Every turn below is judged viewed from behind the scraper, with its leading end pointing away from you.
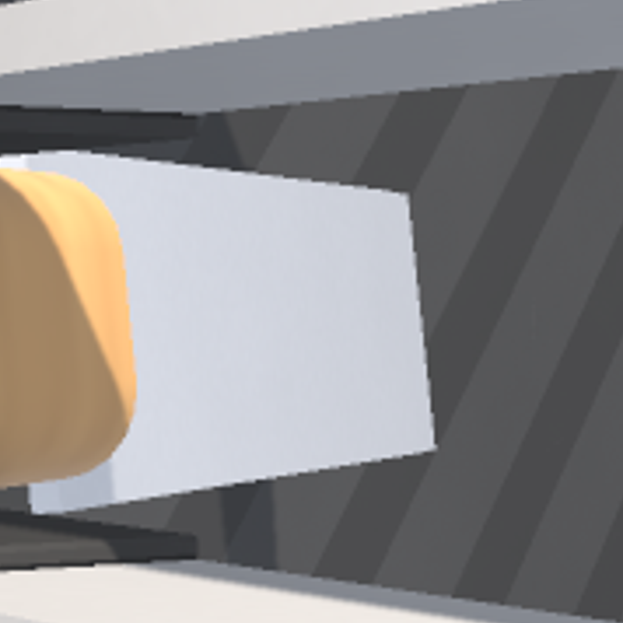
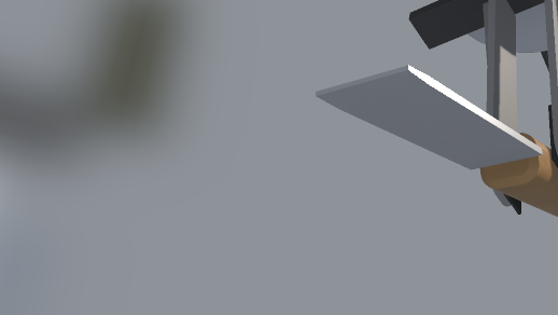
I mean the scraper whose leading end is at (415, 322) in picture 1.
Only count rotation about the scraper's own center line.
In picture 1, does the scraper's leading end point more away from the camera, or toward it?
Away
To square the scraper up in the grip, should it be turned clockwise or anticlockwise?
Clockwise
